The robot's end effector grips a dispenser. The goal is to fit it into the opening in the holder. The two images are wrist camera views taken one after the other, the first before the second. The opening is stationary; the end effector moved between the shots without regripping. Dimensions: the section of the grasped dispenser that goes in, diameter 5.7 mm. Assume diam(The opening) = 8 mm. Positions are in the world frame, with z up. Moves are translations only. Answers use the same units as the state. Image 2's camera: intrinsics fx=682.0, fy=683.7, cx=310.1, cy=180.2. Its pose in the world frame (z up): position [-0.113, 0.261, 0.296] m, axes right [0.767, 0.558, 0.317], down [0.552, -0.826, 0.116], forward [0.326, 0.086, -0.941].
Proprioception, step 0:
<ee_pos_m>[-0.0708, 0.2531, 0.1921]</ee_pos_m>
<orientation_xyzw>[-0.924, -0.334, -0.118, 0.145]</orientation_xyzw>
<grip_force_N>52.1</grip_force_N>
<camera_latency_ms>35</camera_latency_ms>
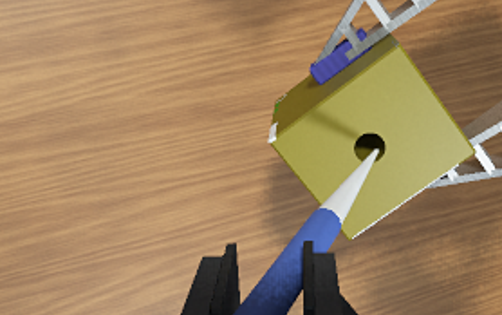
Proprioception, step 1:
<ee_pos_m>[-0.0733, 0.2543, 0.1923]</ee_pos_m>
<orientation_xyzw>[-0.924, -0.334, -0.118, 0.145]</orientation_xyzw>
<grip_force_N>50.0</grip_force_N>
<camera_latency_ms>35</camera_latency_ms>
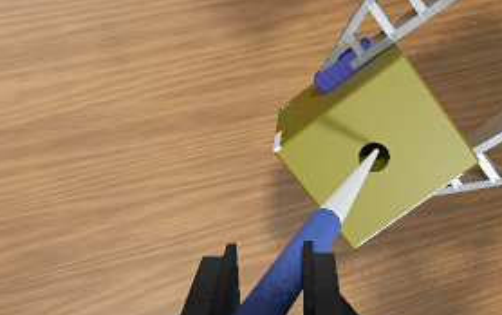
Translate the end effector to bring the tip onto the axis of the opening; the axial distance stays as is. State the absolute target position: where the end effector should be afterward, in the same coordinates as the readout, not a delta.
[-0.0720, 0.2523, 0.1917]

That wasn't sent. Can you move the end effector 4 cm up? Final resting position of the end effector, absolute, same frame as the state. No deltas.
[-0.0733, 0.2543, 0.2323]

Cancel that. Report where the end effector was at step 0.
[-0.0708, 0.2531, 0.1921]
